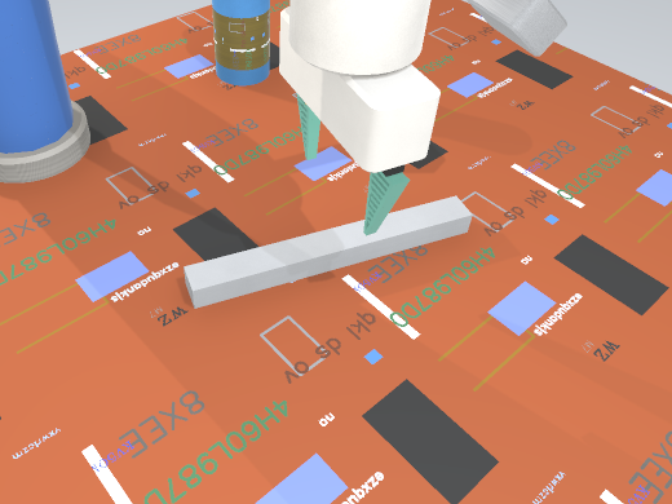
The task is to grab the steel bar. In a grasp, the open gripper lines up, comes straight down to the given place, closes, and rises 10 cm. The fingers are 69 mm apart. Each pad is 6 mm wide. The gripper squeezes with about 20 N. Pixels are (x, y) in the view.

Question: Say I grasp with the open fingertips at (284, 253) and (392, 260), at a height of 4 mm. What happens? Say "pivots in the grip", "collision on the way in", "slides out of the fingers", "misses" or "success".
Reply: collision on the way in
